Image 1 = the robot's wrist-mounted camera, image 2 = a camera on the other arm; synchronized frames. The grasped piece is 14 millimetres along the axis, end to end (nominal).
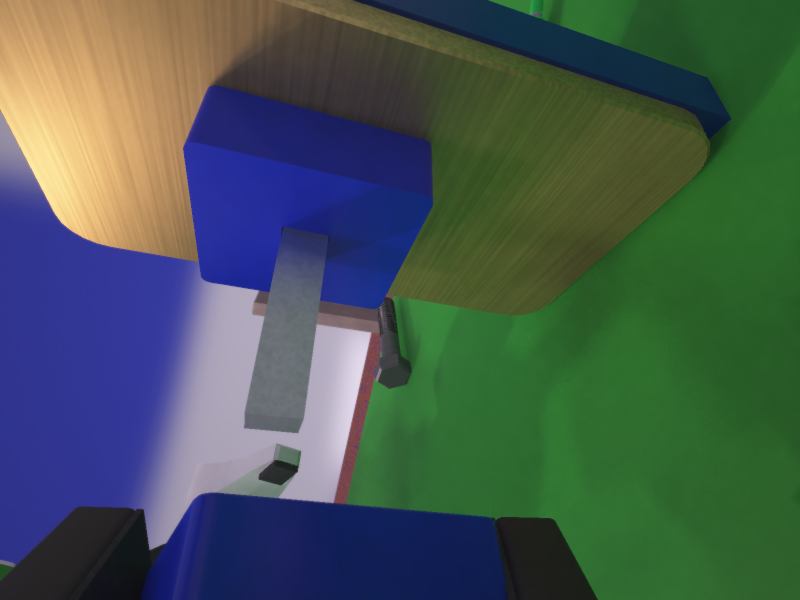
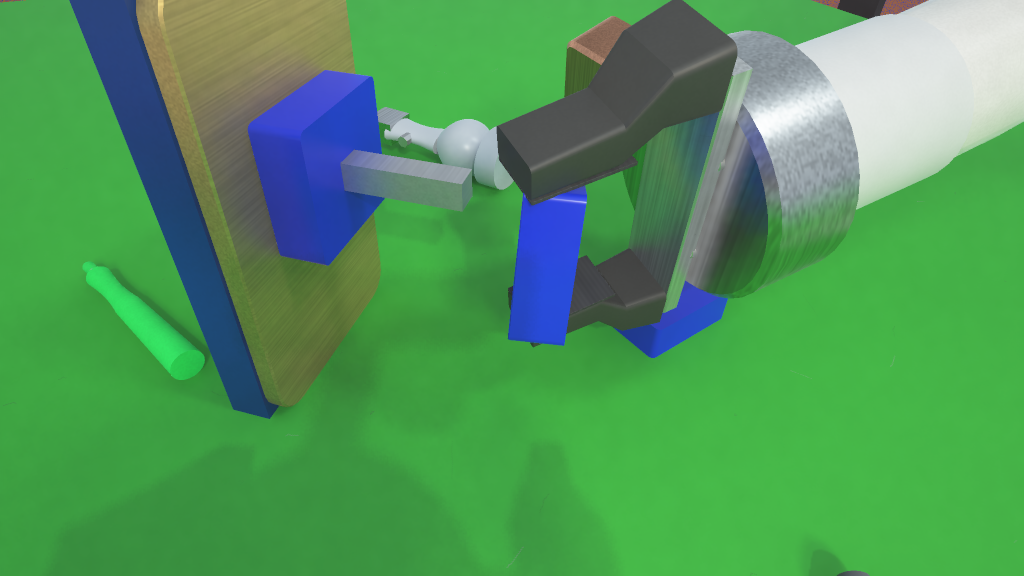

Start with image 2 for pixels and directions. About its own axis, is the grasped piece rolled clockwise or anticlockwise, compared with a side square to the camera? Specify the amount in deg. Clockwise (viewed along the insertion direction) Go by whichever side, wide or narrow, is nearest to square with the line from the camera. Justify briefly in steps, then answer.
Across its leading end, its midline runs from (511, 305) to (525, 166)
Square to the camera, that would run from (510, 313) to (526, 163)
So it's rolled about 22° anticlockwise
Answer: anticlockwise, 22 deg
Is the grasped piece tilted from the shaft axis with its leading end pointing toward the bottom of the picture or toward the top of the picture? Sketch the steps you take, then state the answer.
Leading end at (518, 239)
10 mm back along its center line: (556, 243)
If it were straight, that would be at (555, 246)
The difference has a component of 2.7 px toward the top of the picture
At about 3.86 px/mm, that's 2.7 / 3.86 = 0.7 mm
Its tail end leans asin(0.7 / 10) = 4° that way, so its leading end points toward the bottom of the picture
Answer: down
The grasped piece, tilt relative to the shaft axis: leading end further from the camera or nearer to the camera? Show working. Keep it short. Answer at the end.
Leading end at (518, 239)
10 mm back along its center line: (556, 243)
If it were straight, that would be at (555, 246)
The difference has a component of 1.0 px further from the camera
At about 0.5 px/mm, that's 1.0 / 0.5 = 2.0 mm
Its tail end leans asin(2.0 / 10) = 12° that way, so its leading end points nearer to the camera
Answer: nearer
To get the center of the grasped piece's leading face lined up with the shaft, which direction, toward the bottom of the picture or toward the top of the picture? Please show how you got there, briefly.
Leading end at (518, 239), shaft at (467, 190)
Gap along the axis ≈ 15.9 mm
Pushed straight on, it lands at (460, 228)
Its miss has a component of 39.0 px toward the bottom of the picture
Scale that way ≈ 3.79 px/mm
Offset = 39.0 / 3.79 = 10.3 mm
Answer: up
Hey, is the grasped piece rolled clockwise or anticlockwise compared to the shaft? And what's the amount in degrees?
clockwise, 13 deg
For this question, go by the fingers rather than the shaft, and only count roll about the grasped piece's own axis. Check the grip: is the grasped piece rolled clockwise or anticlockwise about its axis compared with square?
clockwise
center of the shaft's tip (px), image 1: (272, 423)
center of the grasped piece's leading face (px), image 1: (311, 548)
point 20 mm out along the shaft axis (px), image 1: (245, 582)
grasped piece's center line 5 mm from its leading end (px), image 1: (309, 589)
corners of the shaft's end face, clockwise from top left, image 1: (244, 413), (303, 419), (298, 433), (244, 428)
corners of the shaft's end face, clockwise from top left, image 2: (472, 169), (472, 196), (462, 211), (461, 184)
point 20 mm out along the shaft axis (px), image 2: (540, 203)
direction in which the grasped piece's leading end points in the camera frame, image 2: [-0.99, -0.11, 0.00]
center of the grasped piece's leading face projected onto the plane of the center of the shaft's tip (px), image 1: (323, 438)
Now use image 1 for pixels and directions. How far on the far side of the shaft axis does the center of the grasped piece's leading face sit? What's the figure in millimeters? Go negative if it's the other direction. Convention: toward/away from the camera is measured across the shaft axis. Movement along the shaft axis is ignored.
+6.5
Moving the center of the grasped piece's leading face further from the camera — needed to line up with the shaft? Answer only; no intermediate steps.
no
